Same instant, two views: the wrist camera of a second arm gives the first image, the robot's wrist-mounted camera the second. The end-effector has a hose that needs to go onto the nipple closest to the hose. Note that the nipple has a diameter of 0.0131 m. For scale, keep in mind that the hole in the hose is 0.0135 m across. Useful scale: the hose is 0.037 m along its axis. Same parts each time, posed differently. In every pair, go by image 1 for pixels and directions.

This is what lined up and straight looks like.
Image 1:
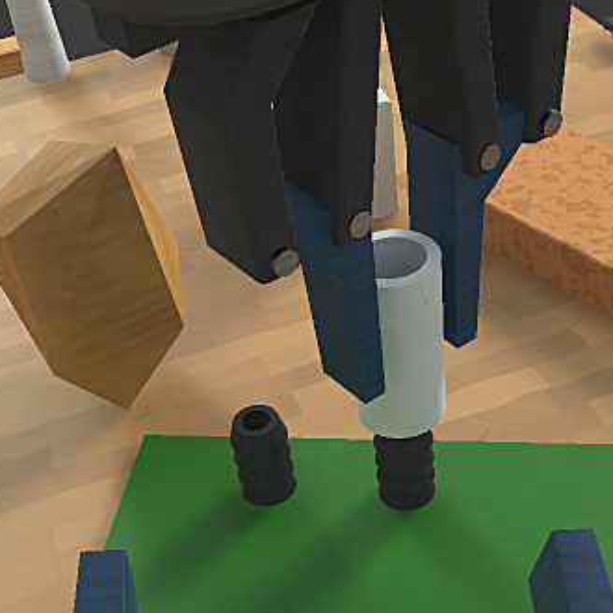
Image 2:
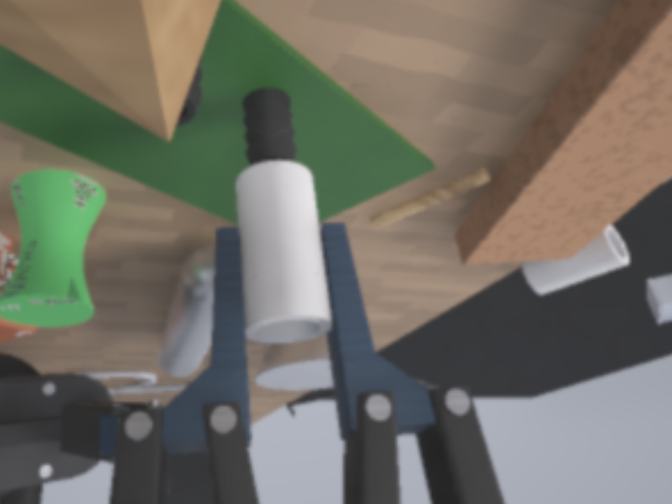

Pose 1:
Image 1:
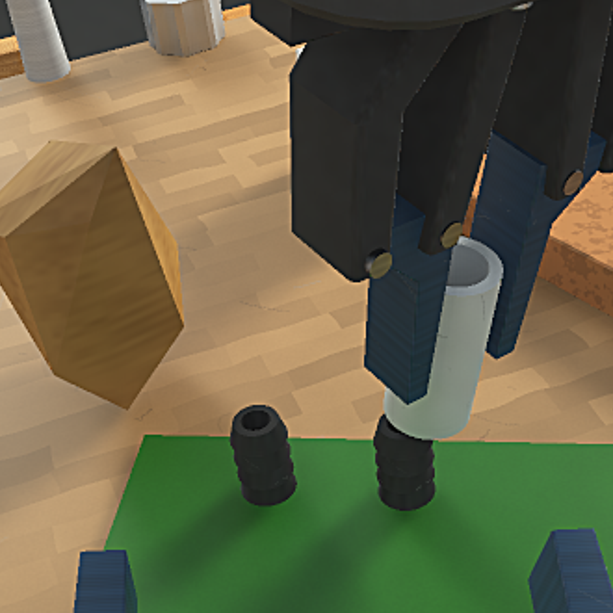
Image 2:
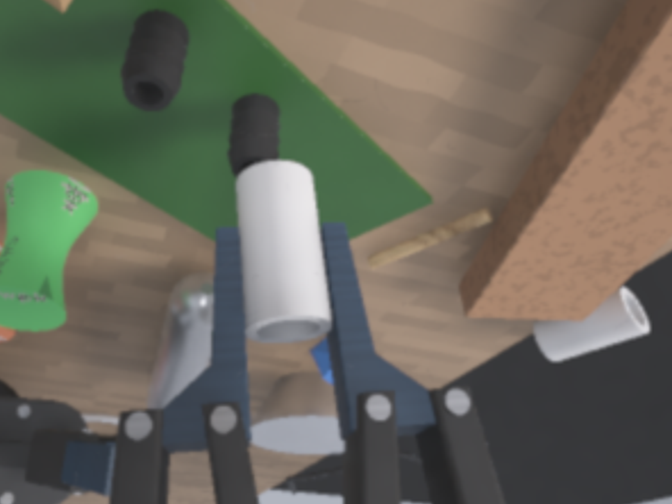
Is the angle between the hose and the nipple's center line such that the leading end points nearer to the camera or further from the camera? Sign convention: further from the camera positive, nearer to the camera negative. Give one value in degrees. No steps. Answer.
2.2

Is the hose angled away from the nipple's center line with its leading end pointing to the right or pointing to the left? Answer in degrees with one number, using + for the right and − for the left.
-9.5

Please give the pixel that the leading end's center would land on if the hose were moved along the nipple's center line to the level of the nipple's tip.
(426,415)

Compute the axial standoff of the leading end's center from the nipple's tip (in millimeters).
1.7
